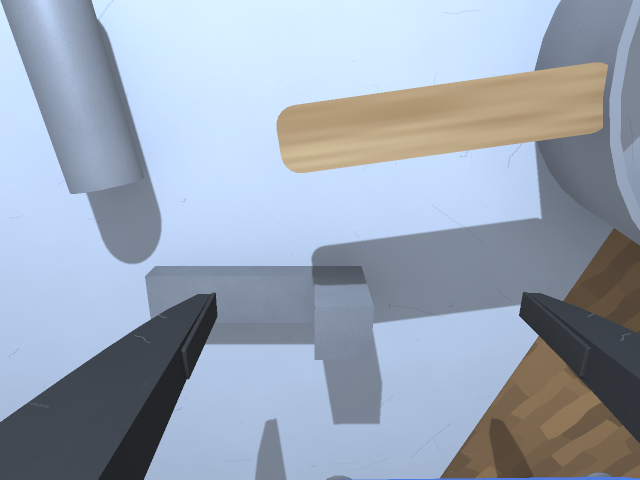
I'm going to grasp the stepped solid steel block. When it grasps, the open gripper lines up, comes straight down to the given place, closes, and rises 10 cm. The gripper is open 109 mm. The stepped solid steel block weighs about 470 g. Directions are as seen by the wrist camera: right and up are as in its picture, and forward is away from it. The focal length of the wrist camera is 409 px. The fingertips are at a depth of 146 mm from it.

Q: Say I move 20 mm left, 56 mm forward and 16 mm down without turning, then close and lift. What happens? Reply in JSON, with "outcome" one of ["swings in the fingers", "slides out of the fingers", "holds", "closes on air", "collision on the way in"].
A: {"outcome": "holds"}

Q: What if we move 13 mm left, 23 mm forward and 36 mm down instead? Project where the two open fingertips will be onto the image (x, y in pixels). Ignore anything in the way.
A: [199, 384] and [463, 382]

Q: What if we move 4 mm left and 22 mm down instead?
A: [205, 365] and [509, 364]

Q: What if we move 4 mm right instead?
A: [228, 304] and [531, 303]

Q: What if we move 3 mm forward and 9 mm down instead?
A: [219, 329] and [517, 328]

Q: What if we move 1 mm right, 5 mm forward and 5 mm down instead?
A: [222, 315] and [515, 314]

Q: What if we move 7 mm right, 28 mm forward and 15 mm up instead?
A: [248, 258] and [503, 258]

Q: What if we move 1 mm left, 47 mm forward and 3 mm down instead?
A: [239, 295] and [469, 294]

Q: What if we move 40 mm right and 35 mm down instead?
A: [329, 402] and [631, 400]
